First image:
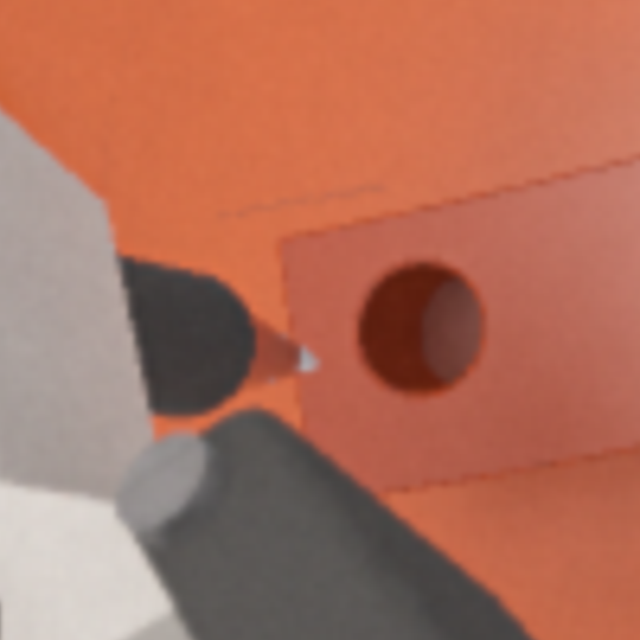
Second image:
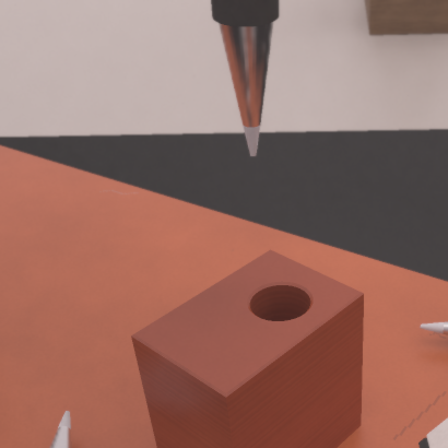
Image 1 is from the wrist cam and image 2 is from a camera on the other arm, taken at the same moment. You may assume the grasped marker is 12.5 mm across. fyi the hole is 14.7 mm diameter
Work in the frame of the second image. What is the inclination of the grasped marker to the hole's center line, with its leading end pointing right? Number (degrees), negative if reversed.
-1.5
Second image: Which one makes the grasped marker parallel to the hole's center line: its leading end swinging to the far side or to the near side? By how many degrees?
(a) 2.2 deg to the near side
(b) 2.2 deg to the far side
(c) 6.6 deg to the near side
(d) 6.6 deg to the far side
a
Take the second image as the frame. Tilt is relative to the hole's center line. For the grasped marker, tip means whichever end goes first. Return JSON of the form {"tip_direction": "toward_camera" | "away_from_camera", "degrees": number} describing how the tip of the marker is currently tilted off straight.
{"tip_direction": "away_from_camera", "degrees": 2.2}
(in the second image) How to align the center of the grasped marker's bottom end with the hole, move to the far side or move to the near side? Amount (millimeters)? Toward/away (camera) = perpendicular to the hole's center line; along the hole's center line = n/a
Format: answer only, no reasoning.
2.1 mm to the near side
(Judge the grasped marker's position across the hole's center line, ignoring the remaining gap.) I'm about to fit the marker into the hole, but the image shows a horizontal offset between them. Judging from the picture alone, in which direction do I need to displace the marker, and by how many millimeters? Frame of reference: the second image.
Right, 3.6 mm.
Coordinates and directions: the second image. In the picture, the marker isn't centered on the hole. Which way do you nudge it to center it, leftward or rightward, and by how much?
Rightward, 3.6 mm
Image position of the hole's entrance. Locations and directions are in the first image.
x=418, y=328
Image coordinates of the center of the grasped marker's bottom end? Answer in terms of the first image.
x=311, y=362
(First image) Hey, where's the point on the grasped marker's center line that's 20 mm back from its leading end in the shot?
x=227, y=350
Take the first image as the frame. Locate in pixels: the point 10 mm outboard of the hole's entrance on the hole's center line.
x=389, y=327
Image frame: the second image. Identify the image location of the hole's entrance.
x=280, y=300
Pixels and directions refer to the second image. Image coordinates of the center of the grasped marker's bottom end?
x=253, y=155
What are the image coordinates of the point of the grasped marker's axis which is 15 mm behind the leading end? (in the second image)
x=249, y=86
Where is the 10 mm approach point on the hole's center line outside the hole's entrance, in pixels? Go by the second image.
x=277, y=266
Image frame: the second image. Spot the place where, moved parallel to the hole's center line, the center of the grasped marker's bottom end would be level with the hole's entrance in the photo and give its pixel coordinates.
x=264, y=296
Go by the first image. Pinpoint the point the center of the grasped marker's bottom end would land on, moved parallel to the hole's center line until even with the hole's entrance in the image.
x=433, y=362
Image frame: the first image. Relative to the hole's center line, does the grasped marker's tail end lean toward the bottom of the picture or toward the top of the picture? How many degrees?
2.6 deg up
